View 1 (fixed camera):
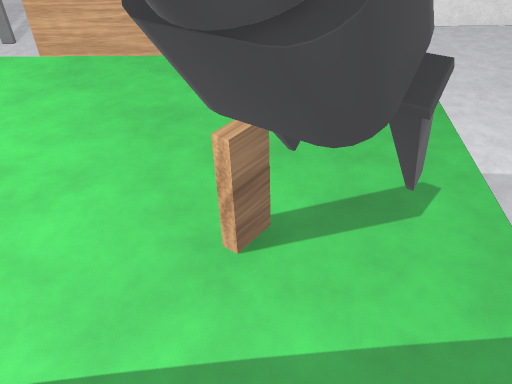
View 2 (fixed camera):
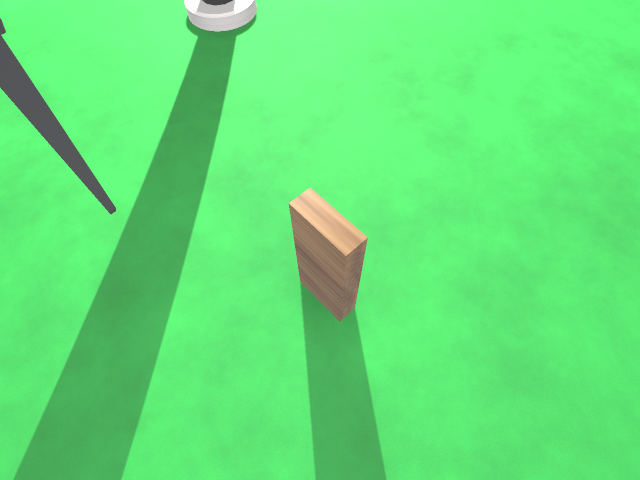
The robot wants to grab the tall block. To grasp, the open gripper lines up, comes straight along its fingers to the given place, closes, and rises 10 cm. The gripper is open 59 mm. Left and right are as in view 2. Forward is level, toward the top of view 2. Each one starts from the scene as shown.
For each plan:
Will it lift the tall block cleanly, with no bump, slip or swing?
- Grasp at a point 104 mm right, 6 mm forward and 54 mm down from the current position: No.
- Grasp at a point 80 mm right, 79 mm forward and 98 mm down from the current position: No.
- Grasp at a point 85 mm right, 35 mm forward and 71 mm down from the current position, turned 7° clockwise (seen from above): No.
